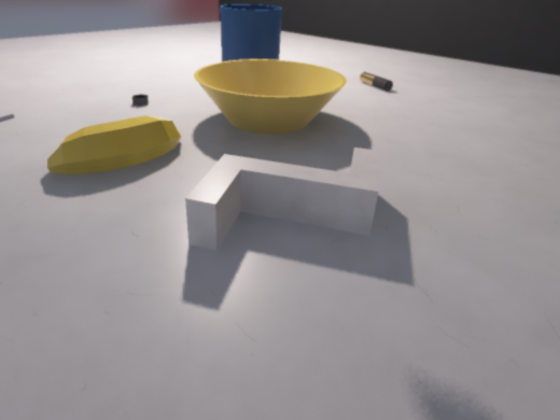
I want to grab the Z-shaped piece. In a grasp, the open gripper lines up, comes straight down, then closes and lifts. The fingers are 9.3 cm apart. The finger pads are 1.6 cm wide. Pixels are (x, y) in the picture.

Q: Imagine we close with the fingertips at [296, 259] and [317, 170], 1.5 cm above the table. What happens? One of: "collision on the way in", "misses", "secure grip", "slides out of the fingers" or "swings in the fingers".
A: secure grip
